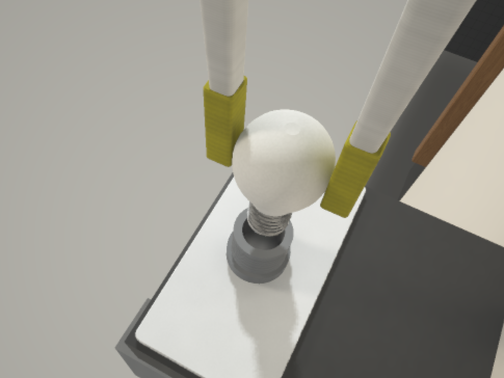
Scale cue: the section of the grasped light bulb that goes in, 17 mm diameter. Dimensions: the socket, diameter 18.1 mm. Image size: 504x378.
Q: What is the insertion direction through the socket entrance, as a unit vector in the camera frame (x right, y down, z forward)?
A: [-0.03, 0.43, 0.90]
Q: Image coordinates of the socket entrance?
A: (263,230)
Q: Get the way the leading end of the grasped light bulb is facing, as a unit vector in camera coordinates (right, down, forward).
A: [-0.03, 0.43, 0.90]
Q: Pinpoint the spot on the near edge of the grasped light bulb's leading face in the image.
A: (263,235)
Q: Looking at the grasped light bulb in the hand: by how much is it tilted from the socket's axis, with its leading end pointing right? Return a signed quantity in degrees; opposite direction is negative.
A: 0.0
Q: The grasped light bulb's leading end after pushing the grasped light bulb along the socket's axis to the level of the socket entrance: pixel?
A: (264,230)
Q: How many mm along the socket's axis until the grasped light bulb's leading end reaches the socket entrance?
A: 11 mm
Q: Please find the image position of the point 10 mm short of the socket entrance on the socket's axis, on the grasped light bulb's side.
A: (266,219)
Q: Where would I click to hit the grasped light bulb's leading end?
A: (267,218)
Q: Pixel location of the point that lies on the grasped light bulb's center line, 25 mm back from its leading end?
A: (277,183)
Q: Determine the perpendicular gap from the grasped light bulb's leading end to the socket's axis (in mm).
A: 0
